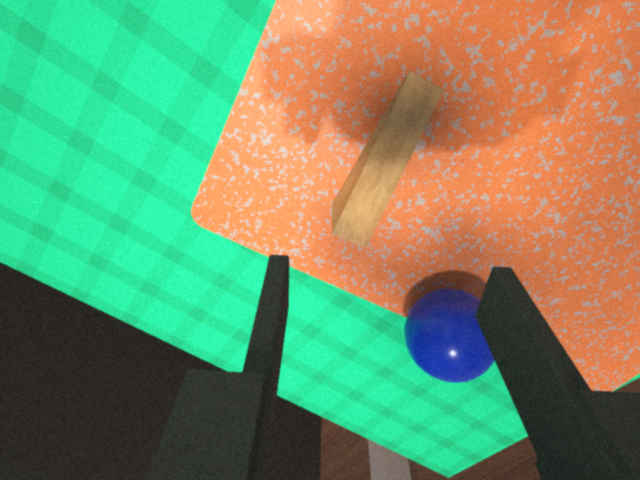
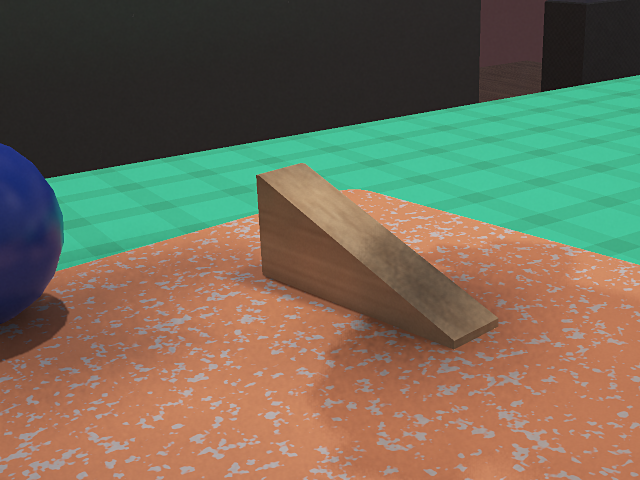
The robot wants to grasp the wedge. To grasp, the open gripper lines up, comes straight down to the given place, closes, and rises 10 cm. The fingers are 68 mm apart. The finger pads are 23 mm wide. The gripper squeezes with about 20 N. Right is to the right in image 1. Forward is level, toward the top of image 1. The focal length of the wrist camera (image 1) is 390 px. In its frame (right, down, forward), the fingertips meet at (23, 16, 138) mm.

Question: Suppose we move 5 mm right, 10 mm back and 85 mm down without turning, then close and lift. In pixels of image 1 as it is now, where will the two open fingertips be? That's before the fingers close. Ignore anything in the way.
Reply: (313, 197) and (436, 204)

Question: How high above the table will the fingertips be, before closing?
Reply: 43 mm

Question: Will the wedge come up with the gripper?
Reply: No.

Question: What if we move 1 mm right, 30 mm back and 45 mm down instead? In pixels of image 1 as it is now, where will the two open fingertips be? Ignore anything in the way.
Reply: (302, 271) and (440, 278)

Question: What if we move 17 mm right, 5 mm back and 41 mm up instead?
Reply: (339, 391) and (590, 404)

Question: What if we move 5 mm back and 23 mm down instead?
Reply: (295, 255) and (460, 264)

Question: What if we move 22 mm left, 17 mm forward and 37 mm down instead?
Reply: (242, 189) and (407, 198)
